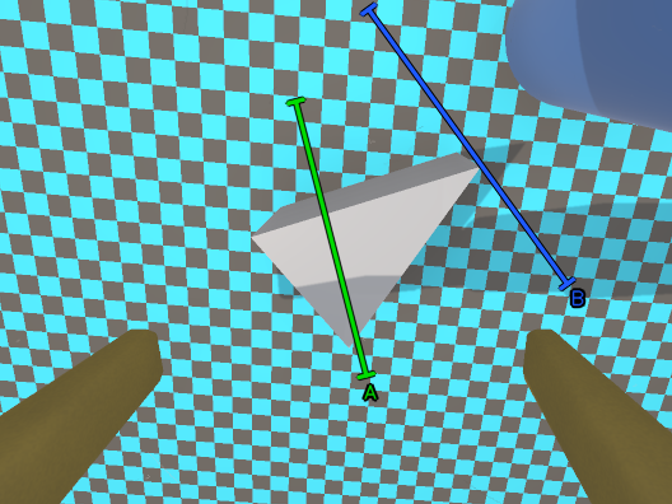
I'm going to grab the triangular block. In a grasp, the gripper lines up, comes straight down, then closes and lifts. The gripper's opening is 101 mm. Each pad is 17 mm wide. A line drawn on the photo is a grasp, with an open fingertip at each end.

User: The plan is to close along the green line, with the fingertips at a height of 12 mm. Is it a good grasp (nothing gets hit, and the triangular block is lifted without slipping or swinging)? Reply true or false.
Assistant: true
